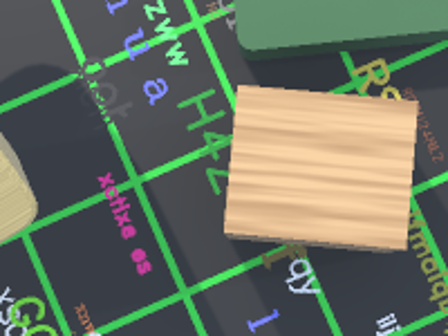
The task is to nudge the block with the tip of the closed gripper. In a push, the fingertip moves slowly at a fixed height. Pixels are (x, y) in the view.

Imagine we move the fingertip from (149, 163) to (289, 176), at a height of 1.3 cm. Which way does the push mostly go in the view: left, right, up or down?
right

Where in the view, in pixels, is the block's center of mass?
(316, 174)

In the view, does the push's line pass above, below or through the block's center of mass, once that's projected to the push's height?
Through it

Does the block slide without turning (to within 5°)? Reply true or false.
true
